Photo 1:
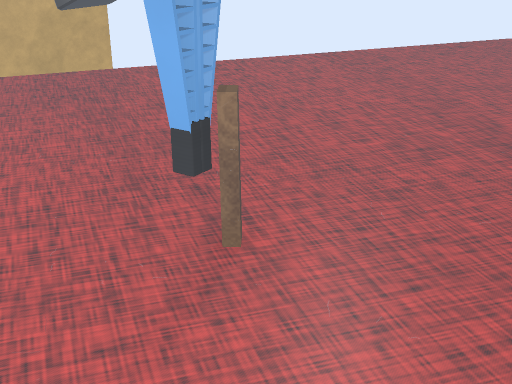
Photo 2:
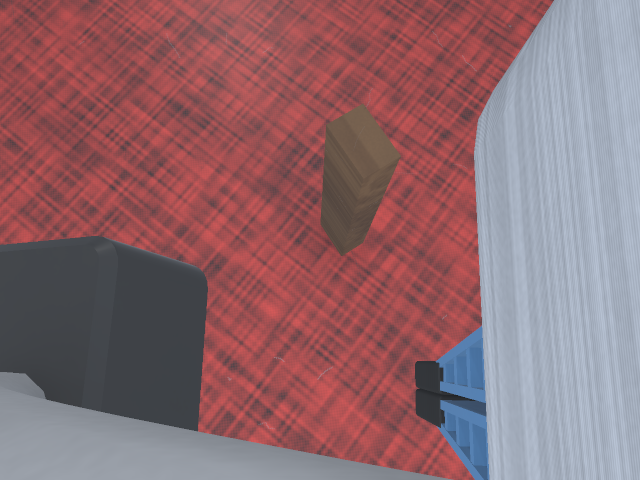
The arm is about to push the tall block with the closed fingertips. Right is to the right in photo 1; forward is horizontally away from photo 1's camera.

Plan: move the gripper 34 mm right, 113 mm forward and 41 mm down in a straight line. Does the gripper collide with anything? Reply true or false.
true
